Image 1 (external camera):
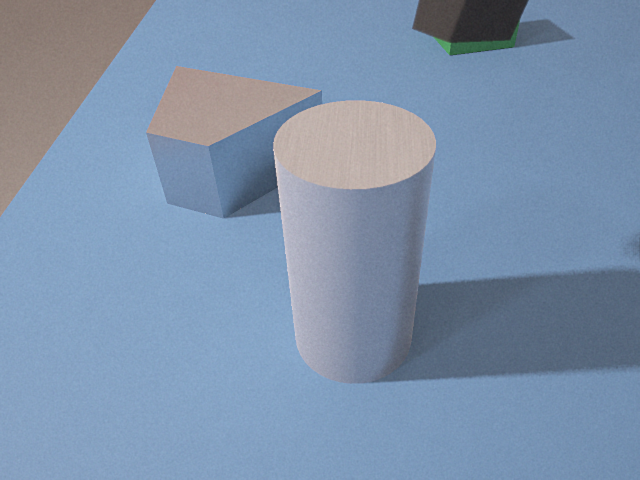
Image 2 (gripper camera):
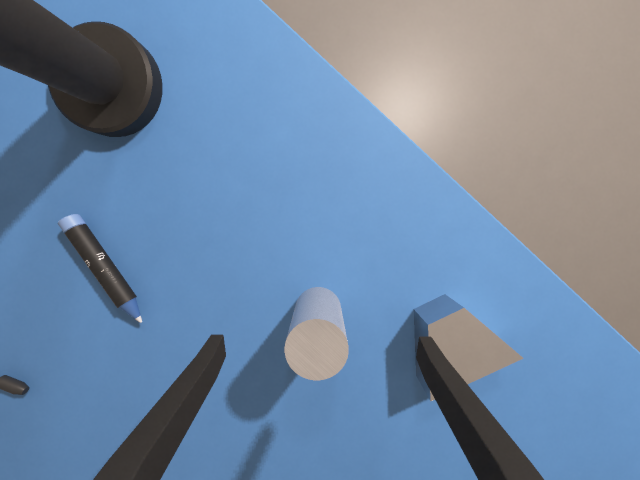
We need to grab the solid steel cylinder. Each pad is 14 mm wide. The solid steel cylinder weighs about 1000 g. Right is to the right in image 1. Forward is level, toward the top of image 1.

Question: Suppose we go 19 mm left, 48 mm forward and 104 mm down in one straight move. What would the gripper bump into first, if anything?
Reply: The solid steel cylinder
